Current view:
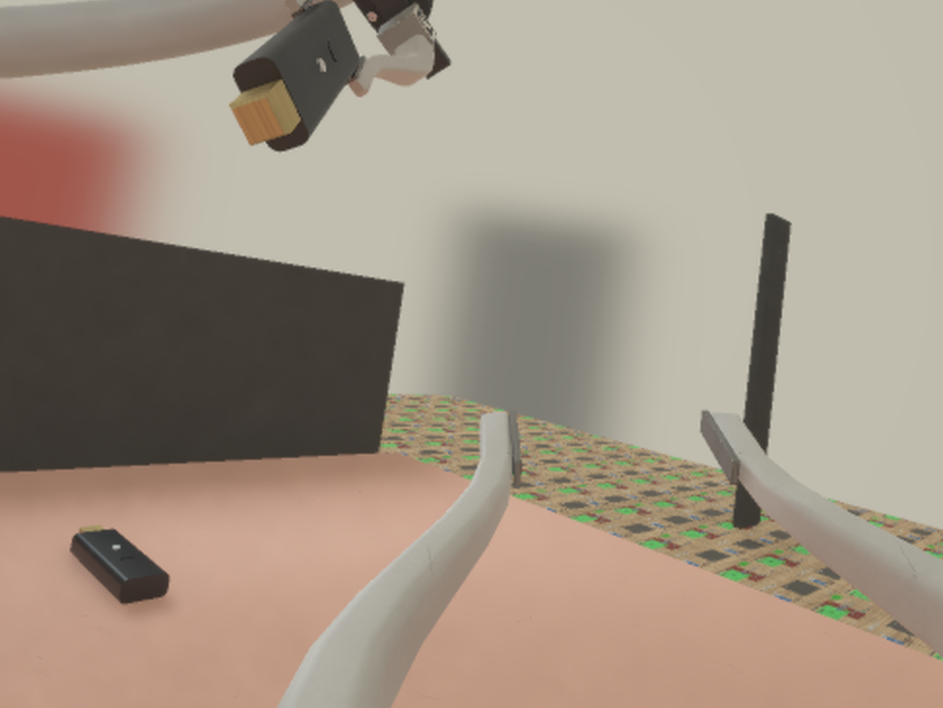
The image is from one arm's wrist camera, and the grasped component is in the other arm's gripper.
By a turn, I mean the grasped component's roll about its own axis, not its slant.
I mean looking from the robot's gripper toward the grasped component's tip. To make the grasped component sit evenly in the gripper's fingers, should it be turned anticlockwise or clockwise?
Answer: Clockwise
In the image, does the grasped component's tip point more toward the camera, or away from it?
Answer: Toward
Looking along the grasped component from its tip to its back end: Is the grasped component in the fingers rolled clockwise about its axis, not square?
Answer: Yes
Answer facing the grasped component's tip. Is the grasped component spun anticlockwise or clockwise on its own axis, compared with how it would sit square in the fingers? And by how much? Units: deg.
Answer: Clockwise, 14°
